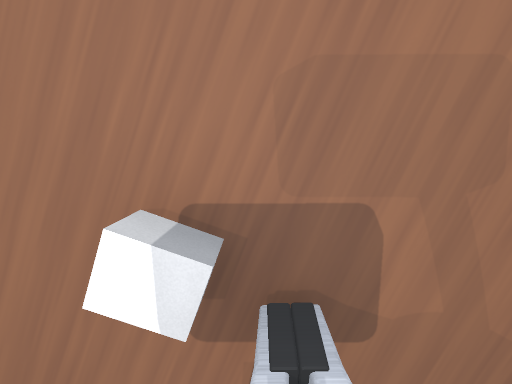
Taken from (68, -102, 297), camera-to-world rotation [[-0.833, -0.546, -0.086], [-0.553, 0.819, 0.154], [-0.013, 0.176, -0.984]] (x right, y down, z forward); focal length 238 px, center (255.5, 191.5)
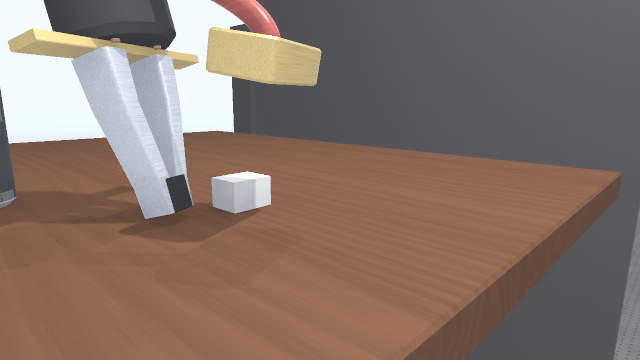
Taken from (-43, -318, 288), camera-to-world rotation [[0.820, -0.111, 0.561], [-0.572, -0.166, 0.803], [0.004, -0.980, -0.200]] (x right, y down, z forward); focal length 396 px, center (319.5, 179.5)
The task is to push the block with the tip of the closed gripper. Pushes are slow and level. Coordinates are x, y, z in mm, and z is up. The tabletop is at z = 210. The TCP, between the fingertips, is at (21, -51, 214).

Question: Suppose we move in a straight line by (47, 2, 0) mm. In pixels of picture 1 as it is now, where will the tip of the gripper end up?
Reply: (182, 267)

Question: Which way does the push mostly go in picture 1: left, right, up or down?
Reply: left

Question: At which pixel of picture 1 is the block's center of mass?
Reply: (161, 269)

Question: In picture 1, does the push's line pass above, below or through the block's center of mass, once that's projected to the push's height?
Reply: Through it

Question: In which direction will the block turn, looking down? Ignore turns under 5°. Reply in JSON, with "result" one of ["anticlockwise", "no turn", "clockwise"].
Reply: {"result": "no turn"}
